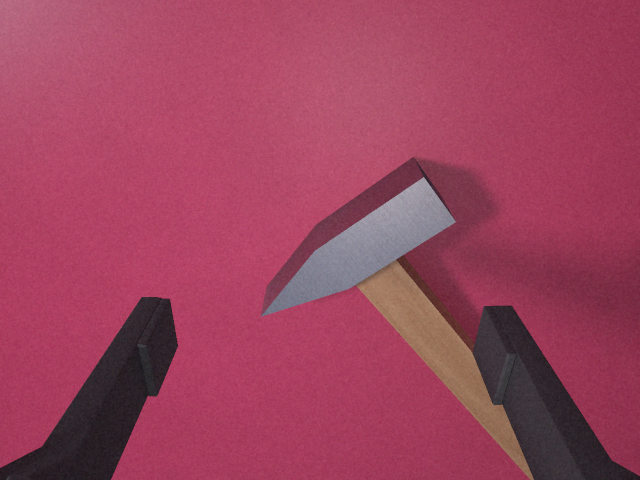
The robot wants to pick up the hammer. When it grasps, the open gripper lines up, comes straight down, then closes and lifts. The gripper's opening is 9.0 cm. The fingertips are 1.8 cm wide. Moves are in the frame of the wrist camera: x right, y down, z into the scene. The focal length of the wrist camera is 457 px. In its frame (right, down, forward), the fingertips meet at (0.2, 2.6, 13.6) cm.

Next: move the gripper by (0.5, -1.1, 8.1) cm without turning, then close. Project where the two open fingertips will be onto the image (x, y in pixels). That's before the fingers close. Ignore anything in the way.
(239, 268) and (429, 272)

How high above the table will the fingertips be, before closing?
2.2 cm

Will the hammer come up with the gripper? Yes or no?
Yes

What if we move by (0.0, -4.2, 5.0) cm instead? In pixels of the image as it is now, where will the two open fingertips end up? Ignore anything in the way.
(213, 197) and (434, 202)

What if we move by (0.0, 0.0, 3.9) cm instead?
(207, 303) and (442, 309)

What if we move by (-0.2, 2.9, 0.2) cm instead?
(170, 418) and (468, 425)
